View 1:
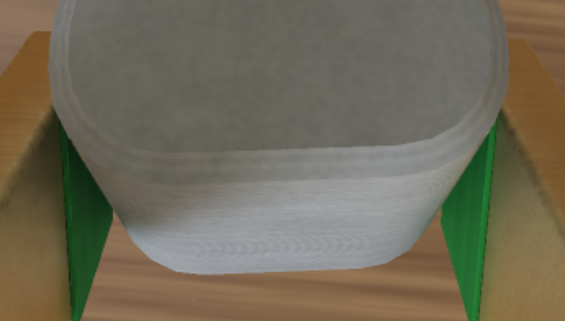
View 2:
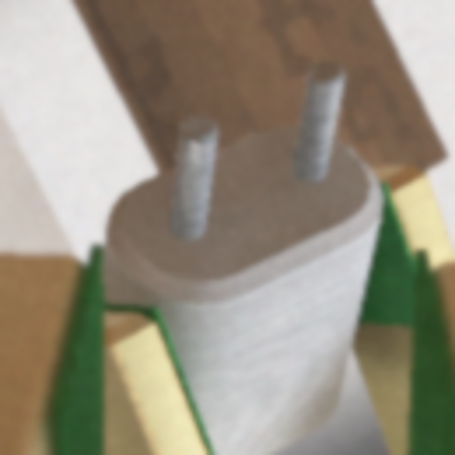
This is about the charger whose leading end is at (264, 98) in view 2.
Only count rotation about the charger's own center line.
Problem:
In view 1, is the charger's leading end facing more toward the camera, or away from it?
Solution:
Away

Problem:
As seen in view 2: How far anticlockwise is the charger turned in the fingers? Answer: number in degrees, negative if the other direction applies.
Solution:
-3
